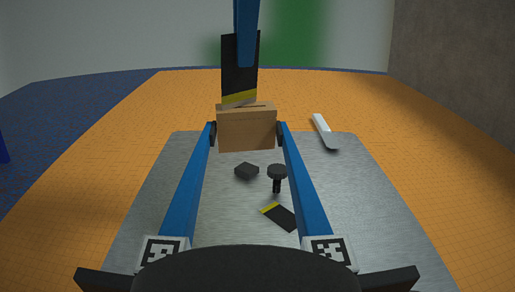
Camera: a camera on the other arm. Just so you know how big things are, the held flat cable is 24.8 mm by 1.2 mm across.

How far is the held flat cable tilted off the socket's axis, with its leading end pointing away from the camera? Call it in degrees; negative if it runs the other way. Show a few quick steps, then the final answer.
Leading end at (239,105)
20 mm back along its center line: (239,77)
If it were straight, that would be at (239,76)
The difference has a component of 1.2 px towards the camera
At about 0.54 px/mm, that's 1.2 / 0.54 = 2.2 mm
Its rear end leans asin(2.2 / 20) = 6° that way, so its leading end points away from the camera
So: 6
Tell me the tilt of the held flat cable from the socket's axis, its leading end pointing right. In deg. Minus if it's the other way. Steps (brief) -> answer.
Leading end at (239,105)
20 mm back along its center line: (239,77)
If it were straight, that would be at (239,76)
The difference has a component of 0.8 px right
At about 1.65 px/mm, that's 0.8 / 1.65 = 0.5 mm
Its rear end leans asin(0.5 / 20) = 1° that way, so its leading end points left
So: -1
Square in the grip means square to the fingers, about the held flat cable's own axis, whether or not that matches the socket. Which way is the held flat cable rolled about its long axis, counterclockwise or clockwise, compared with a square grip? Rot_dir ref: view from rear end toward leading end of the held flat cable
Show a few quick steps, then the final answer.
Across its leading end, its midline runs from (221,110) to (255,101)
Square in the fingers, that would run from (220,107) to (258,104)
So it's rolled about 19° counterclockwise
So: counterclockwise
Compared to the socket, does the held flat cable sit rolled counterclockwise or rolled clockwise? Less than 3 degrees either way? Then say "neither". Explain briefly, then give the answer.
Across its leading end, its midline runs from (221,110) to (255,101)
Matched to the socket, that would run from (220,106) to (258,104)
So it's rolled about 22° counterclockwise
So: counterclockwise
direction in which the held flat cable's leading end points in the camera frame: [-0.06, 0.76, 0.65]
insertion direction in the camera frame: [-0.03, 0.83, 0.56]
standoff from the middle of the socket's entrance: 0.6 mm
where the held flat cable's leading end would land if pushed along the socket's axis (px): (239,106)
